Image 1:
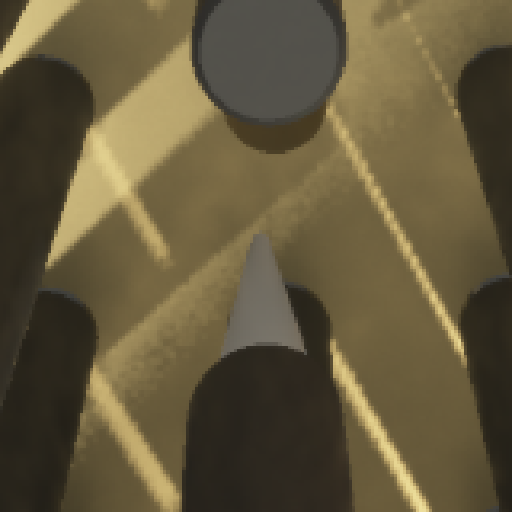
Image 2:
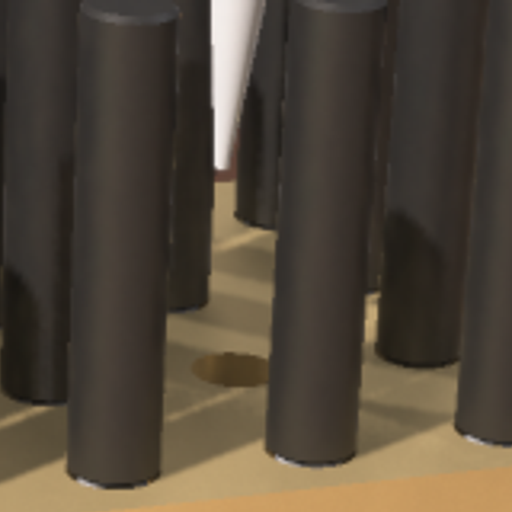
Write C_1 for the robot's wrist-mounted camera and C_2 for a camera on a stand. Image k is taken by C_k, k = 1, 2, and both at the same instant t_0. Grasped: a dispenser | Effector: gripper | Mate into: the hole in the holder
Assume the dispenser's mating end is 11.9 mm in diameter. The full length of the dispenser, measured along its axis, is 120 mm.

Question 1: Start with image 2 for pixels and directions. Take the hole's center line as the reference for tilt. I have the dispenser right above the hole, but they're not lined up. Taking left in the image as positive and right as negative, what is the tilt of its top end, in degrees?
-2.6°
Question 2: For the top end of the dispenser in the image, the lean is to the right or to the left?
right
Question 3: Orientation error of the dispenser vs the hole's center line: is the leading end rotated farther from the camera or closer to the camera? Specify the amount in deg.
0.4° farther
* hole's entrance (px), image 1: (275, 101)
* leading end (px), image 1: (260, 242)
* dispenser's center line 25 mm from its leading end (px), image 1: (262, 339)
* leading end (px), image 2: (221, 167)
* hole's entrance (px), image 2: (235, 369)
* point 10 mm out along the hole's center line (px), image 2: (238, 317)
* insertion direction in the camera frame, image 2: [-0.08, 0.88, 0.48]
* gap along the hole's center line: 37.3 mm
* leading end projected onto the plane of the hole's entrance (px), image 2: (212, 367)
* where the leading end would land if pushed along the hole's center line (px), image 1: (262, 126)
